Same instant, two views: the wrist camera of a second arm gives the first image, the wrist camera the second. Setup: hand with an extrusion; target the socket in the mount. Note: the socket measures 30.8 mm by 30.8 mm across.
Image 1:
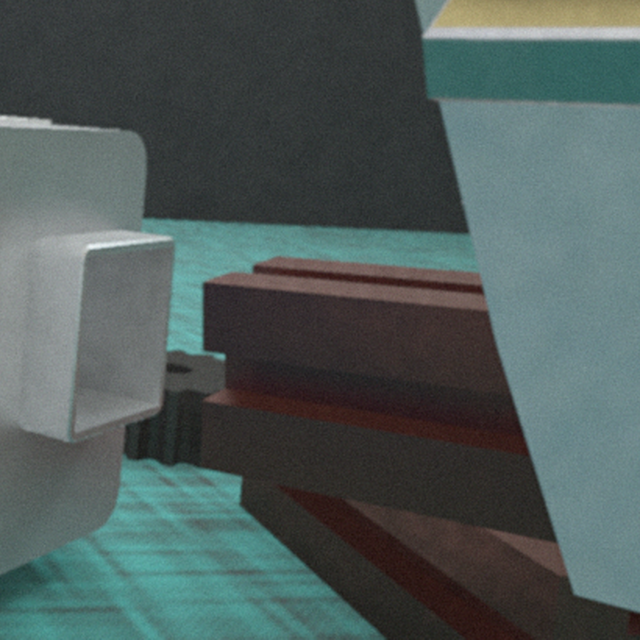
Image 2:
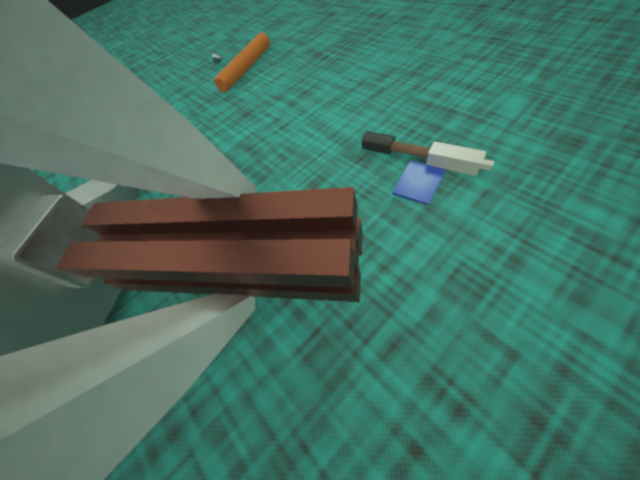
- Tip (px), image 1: [242, 357]
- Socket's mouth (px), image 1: [125, 335]
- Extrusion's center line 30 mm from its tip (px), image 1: [433, 384]
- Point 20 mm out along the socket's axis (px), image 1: [230, 356]
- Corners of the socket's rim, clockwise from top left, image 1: [88, 256], [172, 246], [158, 405], [74, 433]
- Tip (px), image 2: [110, 248]
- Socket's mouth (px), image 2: [76, 243]
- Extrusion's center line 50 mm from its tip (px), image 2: [203, 248]
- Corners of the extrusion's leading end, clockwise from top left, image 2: [93, 202], [149, 235], [124, 290], [55, 268]
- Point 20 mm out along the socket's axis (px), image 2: [109, 244]
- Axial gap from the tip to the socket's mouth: 23.2 mm
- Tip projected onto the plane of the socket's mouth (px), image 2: [71, 247]
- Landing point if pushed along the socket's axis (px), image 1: [118, 332]
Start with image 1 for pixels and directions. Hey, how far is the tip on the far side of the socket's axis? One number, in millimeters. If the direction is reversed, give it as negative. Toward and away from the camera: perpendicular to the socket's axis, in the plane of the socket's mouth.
-2.9
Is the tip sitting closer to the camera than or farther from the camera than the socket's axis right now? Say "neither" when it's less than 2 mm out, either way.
Closer
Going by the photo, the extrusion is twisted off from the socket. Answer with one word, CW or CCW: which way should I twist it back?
CW
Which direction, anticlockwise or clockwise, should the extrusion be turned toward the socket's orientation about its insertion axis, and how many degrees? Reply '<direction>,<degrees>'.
clockwise,4
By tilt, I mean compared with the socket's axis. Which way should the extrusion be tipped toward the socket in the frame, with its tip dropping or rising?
rising
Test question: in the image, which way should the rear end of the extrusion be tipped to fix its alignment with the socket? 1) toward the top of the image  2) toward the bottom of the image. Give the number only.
2
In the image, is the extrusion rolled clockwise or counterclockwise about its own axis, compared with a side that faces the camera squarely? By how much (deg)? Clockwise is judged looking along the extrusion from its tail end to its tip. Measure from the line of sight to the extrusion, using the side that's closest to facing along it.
Counterclockwise, 15 deg
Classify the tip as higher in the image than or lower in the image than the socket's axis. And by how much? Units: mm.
Higher, 0.3 mm
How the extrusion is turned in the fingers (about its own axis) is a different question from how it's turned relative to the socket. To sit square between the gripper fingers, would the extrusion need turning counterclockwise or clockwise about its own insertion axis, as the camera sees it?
Counterclockwise
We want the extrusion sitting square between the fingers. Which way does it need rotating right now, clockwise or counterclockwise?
It needs rotating counterclockwise, by 27°.
